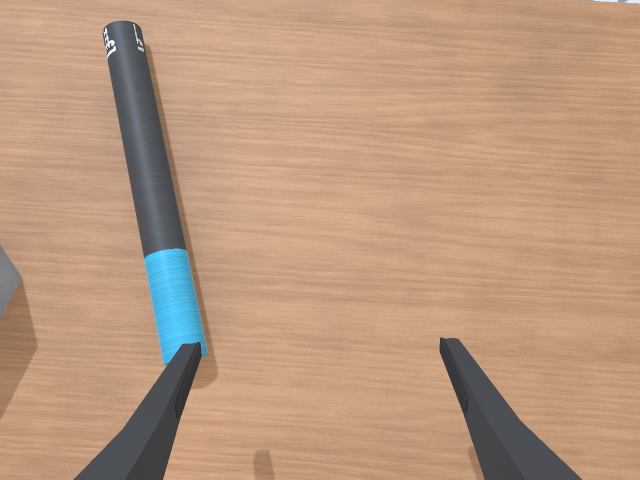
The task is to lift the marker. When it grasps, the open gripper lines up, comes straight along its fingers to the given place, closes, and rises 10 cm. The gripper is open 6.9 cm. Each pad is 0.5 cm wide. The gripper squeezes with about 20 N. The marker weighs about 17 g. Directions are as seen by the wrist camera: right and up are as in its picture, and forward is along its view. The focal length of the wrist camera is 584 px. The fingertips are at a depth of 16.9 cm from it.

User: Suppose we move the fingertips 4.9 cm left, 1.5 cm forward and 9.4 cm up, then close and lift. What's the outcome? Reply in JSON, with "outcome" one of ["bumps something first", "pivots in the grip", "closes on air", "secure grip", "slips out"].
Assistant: {"outcome": "closes on air"}
